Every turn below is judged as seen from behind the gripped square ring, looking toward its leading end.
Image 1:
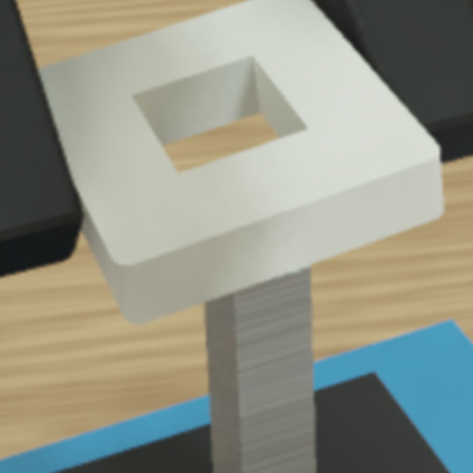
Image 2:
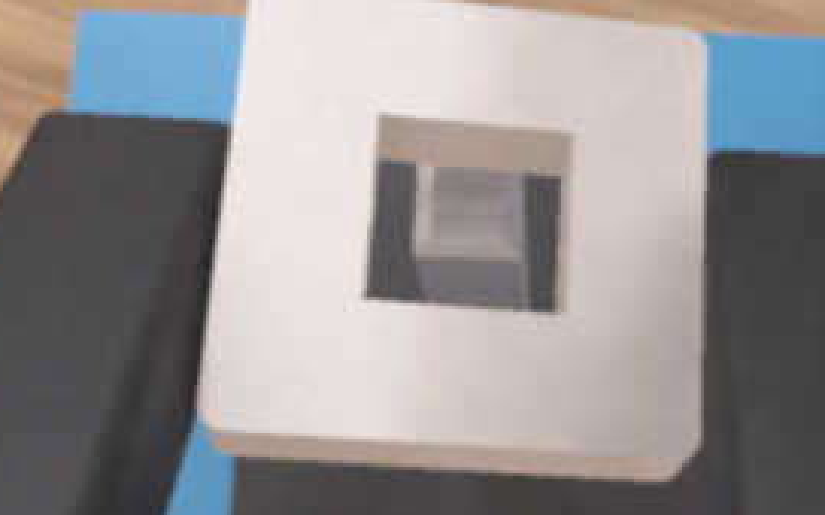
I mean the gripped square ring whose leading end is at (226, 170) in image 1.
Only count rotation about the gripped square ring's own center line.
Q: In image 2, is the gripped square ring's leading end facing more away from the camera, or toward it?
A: away

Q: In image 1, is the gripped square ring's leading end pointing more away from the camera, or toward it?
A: away
